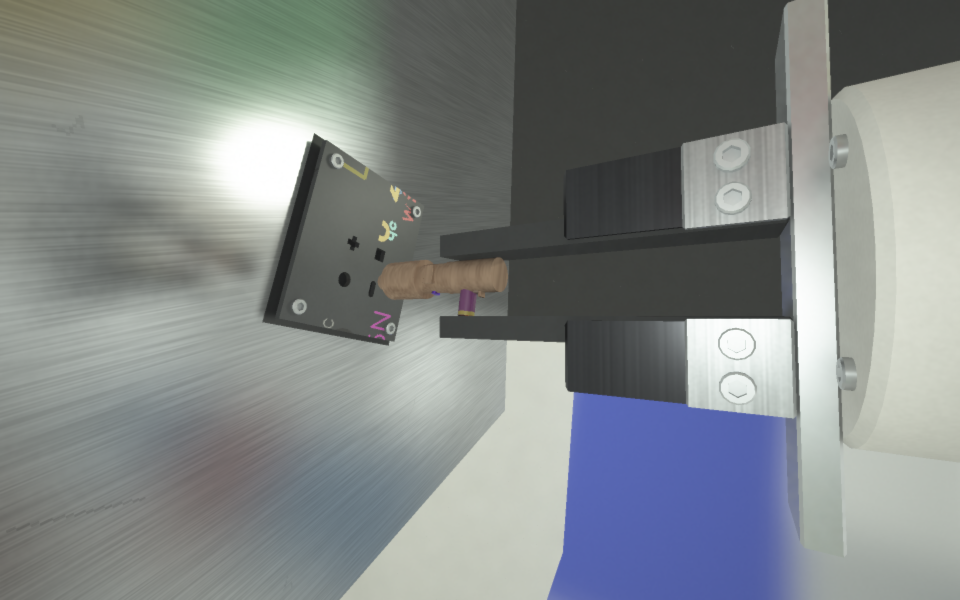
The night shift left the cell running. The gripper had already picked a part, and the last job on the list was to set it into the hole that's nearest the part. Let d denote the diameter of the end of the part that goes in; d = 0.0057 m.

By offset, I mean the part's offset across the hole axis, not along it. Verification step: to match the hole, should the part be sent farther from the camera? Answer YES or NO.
YES

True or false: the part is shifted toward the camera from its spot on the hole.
True

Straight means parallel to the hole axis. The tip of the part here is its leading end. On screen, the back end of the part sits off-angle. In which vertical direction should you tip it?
Down
